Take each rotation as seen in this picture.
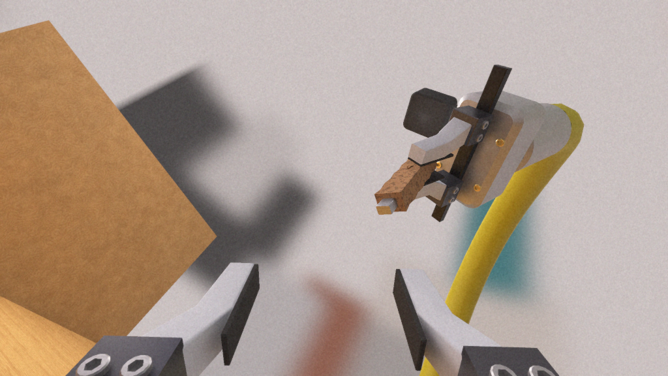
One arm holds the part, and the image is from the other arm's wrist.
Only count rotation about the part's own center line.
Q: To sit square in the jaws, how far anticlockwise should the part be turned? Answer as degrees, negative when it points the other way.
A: -31

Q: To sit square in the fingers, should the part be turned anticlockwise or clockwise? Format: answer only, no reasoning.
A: Clockwise
